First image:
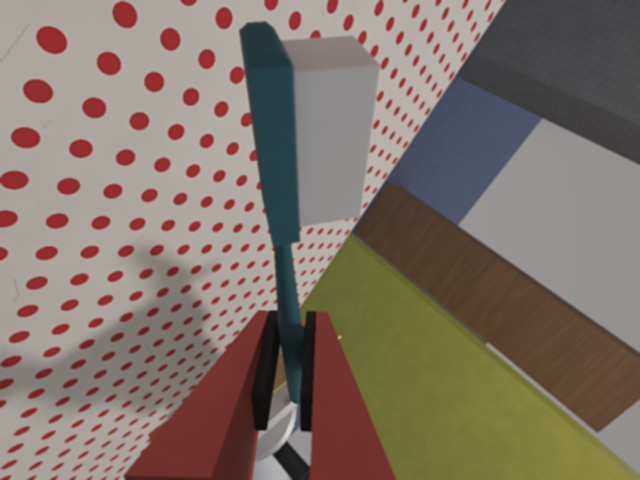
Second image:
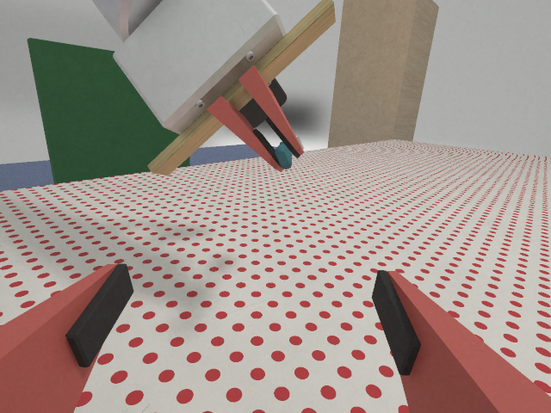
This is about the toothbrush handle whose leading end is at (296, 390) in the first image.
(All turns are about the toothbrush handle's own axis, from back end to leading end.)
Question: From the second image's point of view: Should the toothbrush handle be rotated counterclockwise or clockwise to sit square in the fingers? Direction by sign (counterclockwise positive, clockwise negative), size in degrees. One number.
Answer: 15.4
